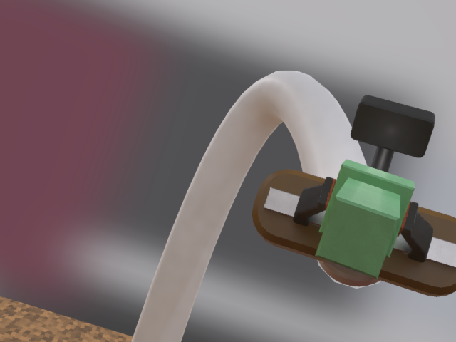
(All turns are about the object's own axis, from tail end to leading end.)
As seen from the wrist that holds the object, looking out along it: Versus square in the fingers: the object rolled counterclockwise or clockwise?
counterclockwise
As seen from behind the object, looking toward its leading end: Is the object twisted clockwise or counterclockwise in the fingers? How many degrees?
2.5° counterclockwise
